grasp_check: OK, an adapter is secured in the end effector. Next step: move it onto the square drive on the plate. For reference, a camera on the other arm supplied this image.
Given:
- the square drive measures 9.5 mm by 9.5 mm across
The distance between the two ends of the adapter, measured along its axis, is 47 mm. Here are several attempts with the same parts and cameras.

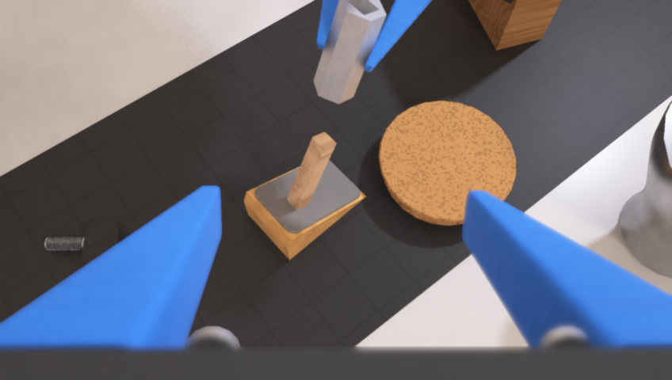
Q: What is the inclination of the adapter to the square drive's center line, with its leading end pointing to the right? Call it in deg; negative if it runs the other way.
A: 2

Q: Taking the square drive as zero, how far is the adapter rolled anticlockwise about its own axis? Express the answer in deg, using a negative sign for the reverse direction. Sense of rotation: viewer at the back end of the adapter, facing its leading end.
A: 1

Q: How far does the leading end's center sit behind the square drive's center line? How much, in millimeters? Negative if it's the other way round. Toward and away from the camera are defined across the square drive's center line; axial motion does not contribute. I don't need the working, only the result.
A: 3.5
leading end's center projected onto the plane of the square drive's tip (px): [315, 131]
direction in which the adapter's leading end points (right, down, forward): [-0.27, 0.60, 0.75]

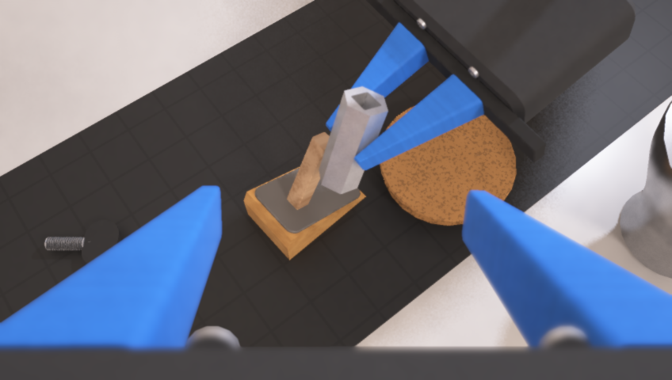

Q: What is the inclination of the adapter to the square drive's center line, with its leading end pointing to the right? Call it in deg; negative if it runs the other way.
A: 5

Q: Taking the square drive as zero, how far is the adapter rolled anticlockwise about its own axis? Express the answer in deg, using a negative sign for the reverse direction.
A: -9

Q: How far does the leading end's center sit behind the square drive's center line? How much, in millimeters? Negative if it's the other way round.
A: -23.1
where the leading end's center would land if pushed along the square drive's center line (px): [337, 180]
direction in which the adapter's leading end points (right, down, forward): [-0.25, 0.69, 0.68]

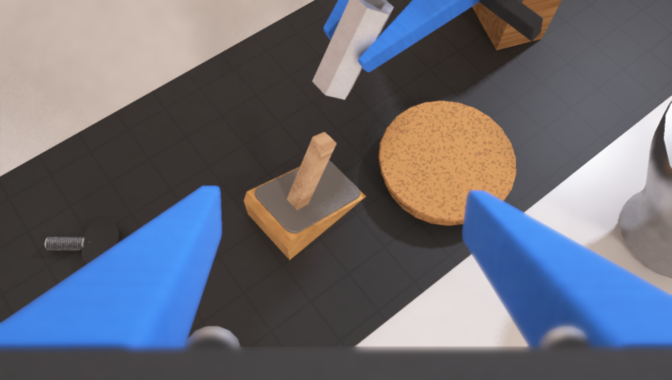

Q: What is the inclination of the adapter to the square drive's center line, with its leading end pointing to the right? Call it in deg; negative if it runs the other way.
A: -3

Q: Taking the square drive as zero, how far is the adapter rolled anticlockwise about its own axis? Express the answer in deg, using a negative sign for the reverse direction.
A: 25

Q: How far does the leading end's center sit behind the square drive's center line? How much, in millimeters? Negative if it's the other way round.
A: 7.3
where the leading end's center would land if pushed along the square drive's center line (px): [314, 126]
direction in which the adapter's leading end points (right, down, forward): [-0.39, 0.67, 0.64]

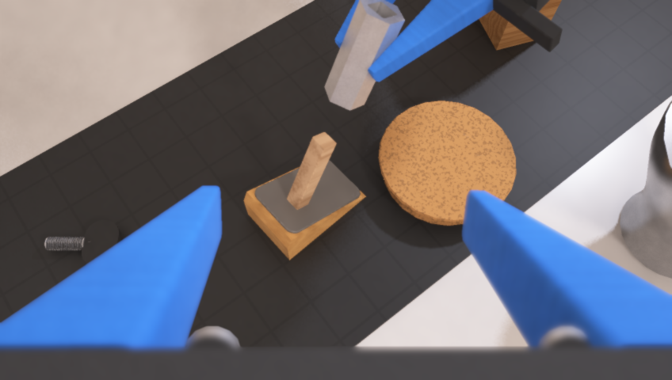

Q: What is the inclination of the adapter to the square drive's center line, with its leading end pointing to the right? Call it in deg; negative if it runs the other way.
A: 0

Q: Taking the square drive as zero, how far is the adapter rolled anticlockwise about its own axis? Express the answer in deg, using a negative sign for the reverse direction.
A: 0

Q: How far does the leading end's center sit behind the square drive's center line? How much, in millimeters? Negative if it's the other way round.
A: 0.0
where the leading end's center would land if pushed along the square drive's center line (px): [324, 140]
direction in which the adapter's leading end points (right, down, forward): [-0.33, 0.64, 0.69]

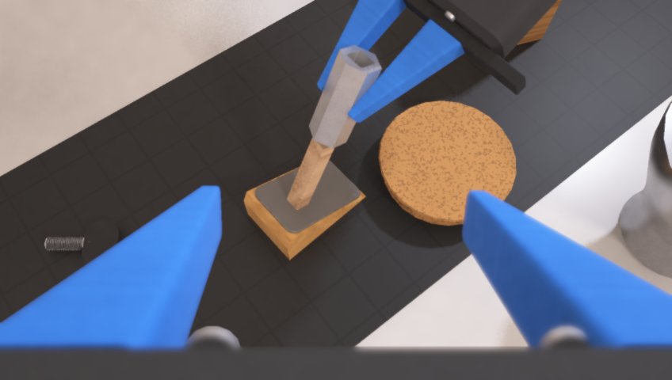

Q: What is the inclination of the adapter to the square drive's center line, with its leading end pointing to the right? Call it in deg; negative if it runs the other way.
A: 0

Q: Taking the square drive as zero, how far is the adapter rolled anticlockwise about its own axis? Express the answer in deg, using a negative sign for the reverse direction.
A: 0

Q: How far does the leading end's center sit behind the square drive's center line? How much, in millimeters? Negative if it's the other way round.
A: -0.1
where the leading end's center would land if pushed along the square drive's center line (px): [324, 140]
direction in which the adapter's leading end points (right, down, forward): [-0.33, 0.64, 0.69]

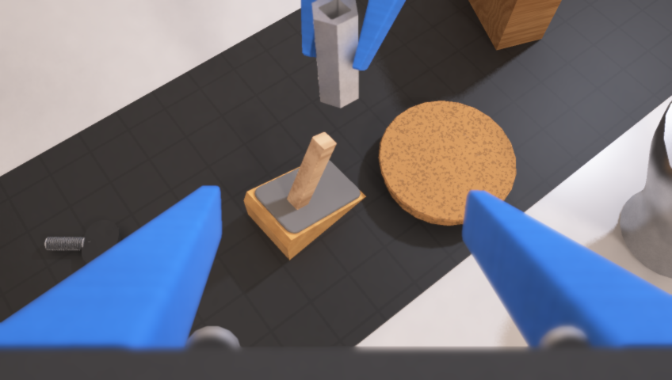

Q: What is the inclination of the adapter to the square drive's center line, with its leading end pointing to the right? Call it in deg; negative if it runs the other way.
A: 18

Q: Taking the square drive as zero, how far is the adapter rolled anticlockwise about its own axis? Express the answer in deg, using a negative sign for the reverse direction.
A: -9

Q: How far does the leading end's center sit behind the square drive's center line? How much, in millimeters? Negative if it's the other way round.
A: 0.1
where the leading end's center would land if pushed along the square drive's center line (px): [319, 137]
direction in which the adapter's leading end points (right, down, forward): [0.04, 0.57, 0.82]

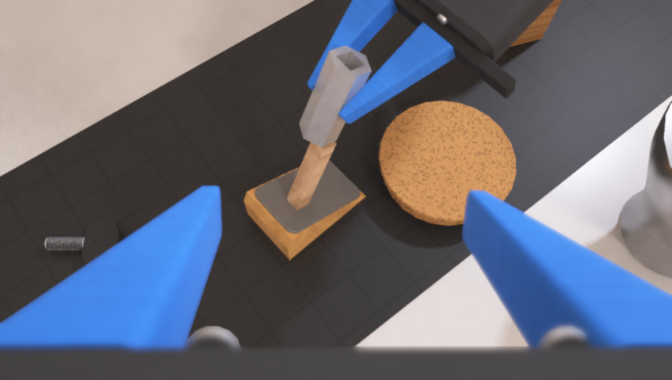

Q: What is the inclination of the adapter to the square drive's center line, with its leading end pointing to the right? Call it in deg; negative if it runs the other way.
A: -1

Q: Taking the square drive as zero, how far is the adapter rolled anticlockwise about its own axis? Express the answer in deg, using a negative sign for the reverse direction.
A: 0
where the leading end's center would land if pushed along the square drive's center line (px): [315, 137]
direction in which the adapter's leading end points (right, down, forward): [-0.33, 0.60, 0.73]

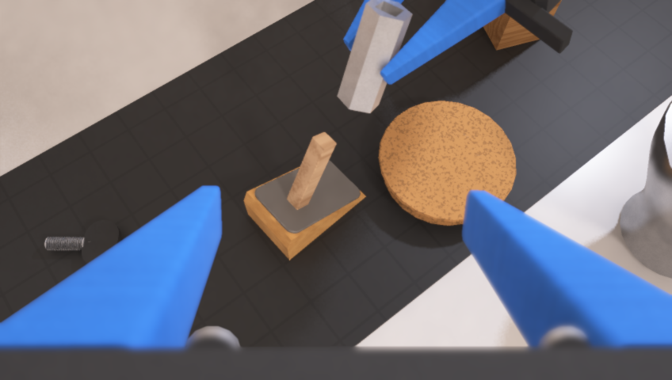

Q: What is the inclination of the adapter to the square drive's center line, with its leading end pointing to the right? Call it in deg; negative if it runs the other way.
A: 5

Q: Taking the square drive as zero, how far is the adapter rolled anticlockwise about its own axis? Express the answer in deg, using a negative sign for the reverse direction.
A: 16
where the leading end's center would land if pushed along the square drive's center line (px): [337, 145]
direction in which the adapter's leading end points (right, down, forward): [-0.25, 0.71, 0.65]
